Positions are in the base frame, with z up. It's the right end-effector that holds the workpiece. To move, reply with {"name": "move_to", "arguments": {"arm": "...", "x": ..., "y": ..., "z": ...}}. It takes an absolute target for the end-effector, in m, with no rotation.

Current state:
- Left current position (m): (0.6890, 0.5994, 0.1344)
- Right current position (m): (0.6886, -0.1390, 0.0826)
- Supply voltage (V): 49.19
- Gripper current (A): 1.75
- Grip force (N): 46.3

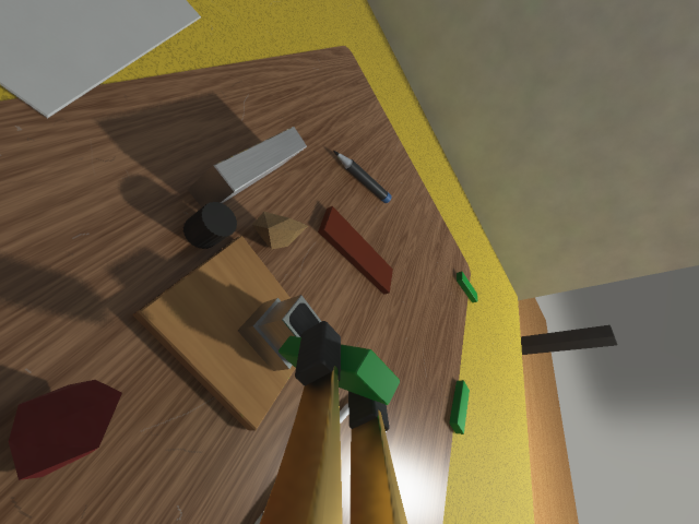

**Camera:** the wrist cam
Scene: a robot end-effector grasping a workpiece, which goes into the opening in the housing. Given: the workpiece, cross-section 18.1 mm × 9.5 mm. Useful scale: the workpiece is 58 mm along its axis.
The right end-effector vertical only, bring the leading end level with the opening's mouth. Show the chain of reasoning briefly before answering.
Now at (0.6886, -0.1390, 0.0826)
Move by (0.0000, 0.0000, -0.0044)
x: 0.6886 + 0.0000 = 0.6886
y: -0.1390 + 0.0000 = -0.1390
z: 0.0826 - 0.0044 = 0.0782
=> {"name": "move_to", "arguments": {"arm": "right", "x": 0.6886, "y": -0.1390, "z": 0.0782}}
